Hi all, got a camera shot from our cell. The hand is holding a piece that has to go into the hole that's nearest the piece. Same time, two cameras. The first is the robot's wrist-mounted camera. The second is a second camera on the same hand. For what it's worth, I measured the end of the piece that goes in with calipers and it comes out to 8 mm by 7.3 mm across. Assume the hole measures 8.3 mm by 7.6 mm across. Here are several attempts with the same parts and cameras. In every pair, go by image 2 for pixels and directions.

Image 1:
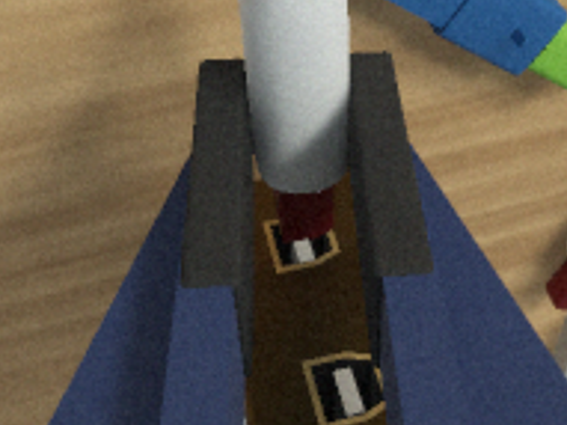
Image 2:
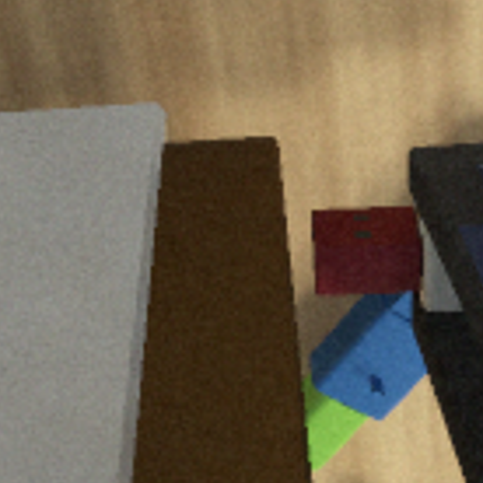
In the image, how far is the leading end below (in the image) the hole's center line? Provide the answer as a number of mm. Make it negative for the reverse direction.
0
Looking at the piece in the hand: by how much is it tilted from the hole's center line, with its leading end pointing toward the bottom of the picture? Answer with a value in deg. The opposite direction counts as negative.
-1
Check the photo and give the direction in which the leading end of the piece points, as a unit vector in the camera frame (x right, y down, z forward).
[-0.99, 0.05, 0.09]

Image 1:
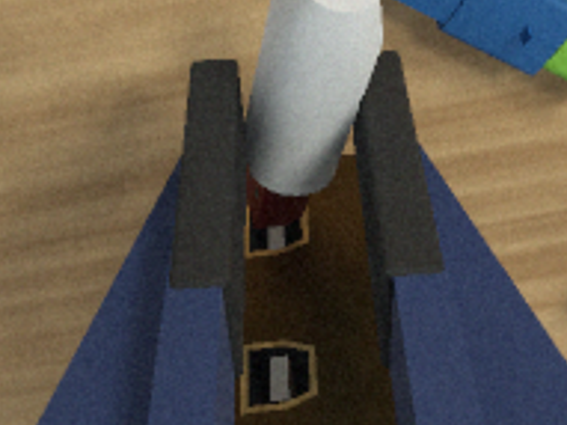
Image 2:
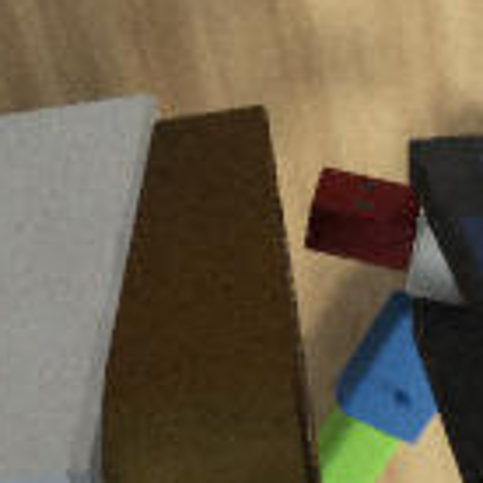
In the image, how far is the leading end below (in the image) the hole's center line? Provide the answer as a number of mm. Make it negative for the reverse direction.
0
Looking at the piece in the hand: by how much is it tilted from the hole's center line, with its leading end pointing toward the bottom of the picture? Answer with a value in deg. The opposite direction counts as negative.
-21
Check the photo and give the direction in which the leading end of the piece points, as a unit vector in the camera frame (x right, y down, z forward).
[-0.96, -0.20, 0.18]

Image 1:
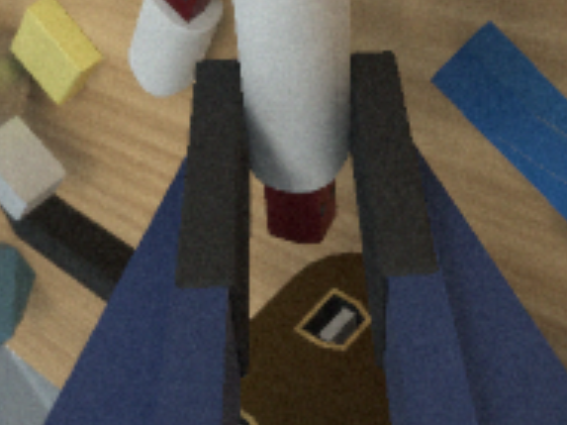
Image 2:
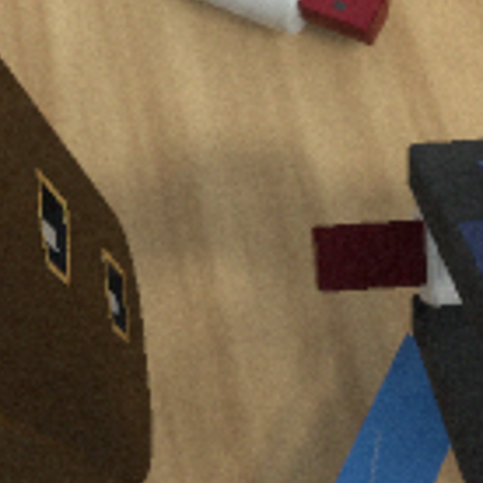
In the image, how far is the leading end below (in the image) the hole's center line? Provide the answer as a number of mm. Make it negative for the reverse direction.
0
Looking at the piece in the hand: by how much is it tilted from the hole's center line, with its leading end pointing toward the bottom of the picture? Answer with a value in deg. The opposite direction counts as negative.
-6
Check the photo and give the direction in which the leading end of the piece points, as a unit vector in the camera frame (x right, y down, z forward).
[-1.00, 0.07, 0.03]

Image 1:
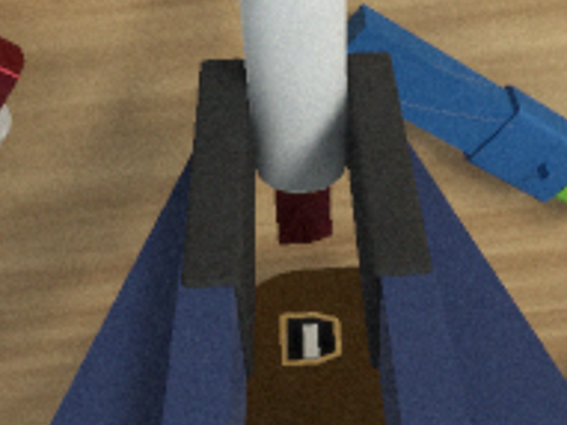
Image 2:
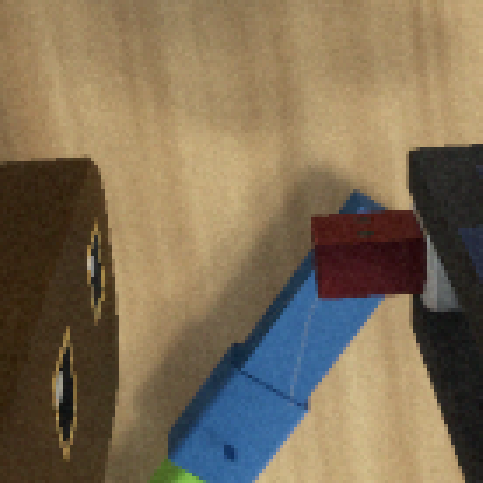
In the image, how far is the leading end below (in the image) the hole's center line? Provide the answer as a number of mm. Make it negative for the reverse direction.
0
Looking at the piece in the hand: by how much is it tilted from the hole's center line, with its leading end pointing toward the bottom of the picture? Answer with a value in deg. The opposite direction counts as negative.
0
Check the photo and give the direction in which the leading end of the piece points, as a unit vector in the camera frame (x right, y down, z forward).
[-1.00, 0.07, 0.03]

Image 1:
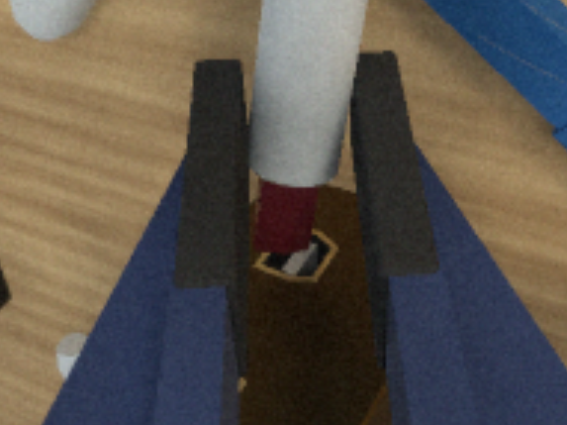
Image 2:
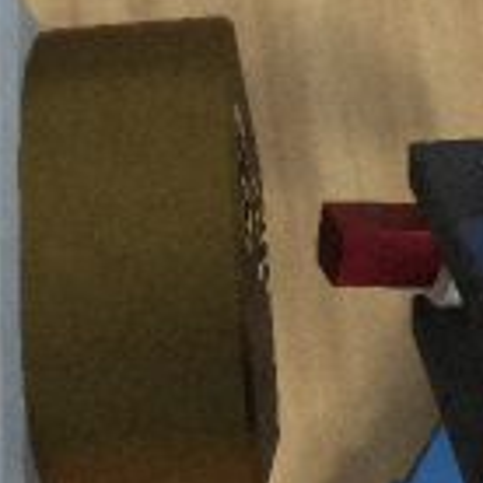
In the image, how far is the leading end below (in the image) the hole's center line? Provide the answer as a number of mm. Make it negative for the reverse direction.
-1
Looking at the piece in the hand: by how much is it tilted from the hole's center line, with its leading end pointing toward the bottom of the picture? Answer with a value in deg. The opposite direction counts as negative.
-4
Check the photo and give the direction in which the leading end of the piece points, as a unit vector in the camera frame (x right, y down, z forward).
[-0.98, -0.05, -0.20]

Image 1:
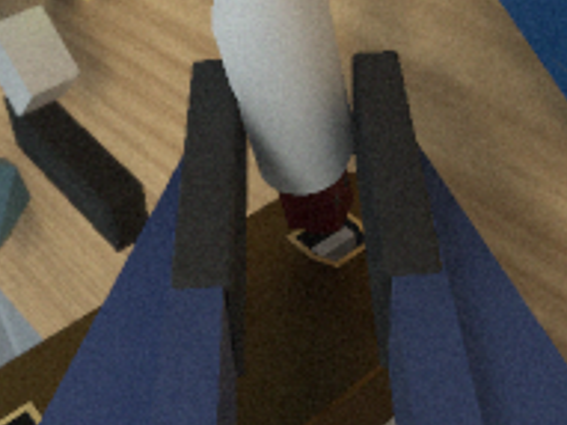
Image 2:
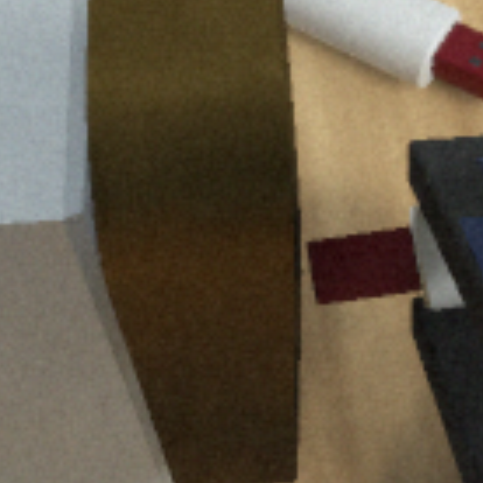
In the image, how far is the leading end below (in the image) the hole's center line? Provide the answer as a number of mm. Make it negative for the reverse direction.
-2
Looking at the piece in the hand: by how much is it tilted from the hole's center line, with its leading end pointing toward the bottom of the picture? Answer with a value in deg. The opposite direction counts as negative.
4
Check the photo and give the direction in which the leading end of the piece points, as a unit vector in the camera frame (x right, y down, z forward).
[-0.97, 0.17, 0.18]
